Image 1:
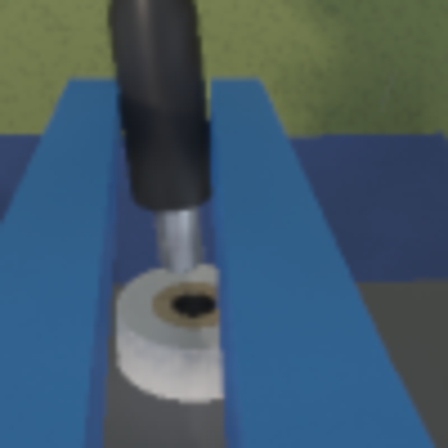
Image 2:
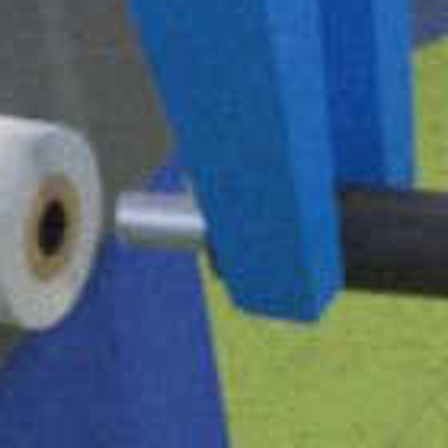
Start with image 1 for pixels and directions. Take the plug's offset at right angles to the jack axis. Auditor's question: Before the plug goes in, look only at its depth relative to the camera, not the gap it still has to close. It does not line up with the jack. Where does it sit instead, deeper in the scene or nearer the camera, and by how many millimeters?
Nearer the camera, 1.6 mm

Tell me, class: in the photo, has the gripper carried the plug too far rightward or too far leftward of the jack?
It has carried it too far leftward.

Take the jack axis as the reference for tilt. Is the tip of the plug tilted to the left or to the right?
The tip is tilted to the right.
